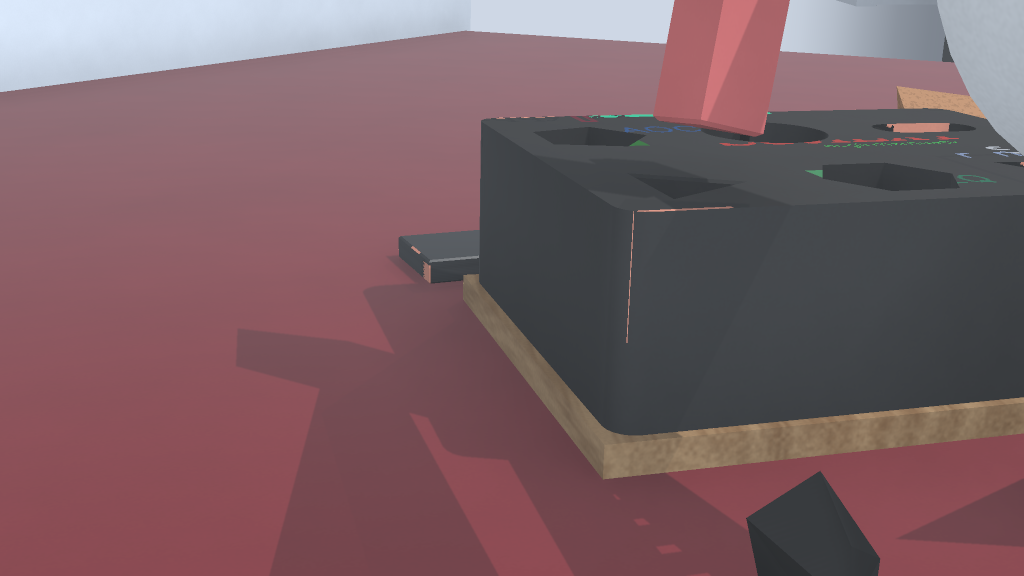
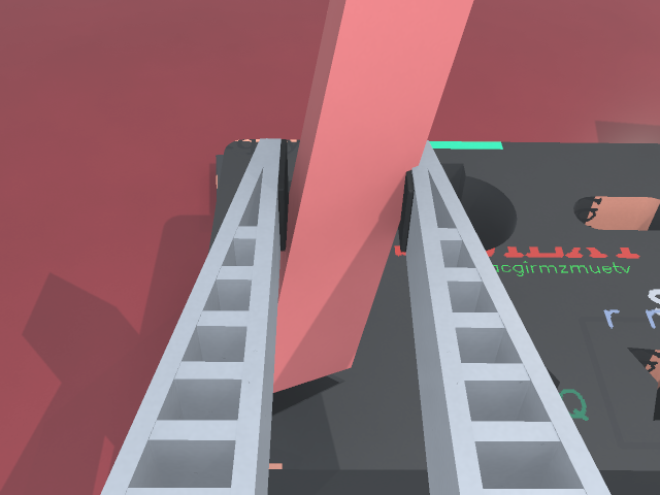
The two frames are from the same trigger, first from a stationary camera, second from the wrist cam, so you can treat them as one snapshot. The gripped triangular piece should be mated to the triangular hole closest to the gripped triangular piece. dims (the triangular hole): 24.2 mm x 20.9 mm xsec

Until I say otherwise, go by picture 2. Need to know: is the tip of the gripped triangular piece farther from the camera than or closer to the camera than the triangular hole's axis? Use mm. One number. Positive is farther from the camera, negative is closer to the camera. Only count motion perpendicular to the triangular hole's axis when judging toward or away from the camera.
-4
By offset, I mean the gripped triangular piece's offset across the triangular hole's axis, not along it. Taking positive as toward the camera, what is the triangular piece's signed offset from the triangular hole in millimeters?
+4 mm
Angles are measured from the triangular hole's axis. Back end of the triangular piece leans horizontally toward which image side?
Right
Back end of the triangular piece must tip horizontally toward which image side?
Left
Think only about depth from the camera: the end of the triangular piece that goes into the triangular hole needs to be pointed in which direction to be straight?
Away from the camera
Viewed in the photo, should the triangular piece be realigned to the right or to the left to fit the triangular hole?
Left
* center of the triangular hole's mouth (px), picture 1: [682, 184]
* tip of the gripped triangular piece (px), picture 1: [704, 127]
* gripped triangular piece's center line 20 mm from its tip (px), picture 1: [723, 31]
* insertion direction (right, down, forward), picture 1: [-0.02, 0.96, 0.29]
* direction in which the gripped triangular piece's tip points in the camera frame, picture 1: [-0.17, 0.98, 0.13]
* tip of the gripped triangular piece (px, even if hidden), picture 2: [290, 362]
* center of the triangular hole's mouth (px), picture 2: [281, 380]
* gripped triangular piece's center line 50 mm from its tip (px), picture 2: [337, 177]
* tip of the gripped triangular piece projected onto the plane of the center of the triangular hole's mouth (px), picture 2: [291, 394]
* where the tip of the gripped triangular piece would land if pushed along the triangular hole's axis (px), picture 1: [700, 187]
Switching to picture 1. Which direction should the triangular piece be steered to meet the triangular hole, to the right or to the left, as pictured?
It should be steered to the left.
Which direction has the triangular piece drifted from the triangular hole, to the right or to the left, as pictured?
It has drifted to the right.
